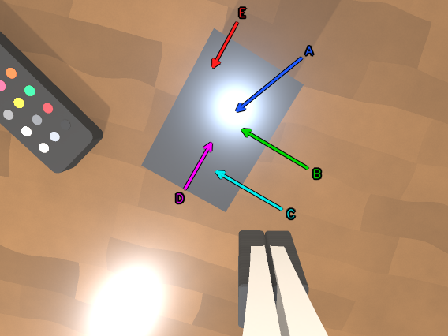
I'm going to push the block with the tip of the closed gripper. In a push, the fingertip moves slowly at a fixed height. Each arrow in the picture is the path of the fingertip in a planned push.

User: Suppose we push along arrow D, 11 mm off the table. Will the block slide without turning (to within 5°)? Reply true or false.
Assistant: true
